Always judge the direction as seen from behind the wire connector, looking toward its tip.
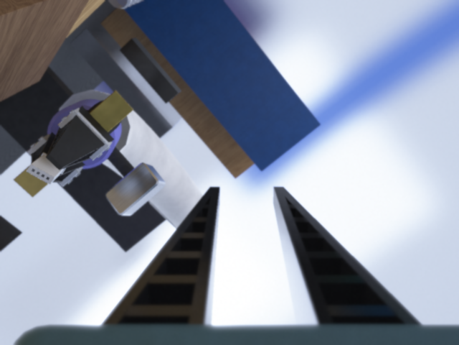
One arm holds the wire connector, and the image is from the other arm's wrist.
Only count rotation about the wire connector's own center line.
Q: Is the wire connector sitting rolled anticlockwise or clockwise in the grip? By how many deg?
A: 15° clockwise
